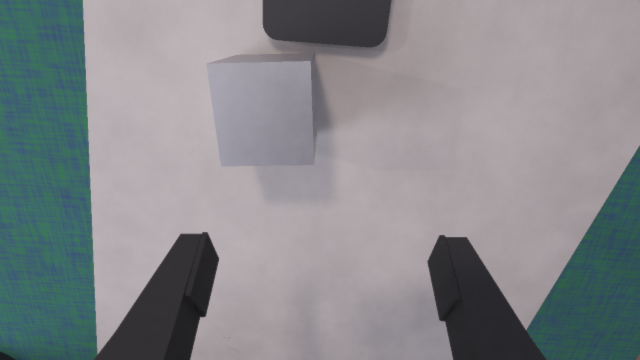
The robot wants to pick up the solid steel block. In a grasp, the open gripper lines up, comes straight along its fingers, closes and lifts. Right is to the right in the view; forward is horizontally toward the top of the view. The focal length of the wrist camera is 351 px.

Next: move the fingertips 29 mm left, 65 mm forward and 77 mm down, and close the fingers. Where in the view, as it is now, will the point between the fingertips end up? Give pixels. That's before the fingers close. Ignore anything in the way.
(261, 29)

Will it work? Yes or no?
No
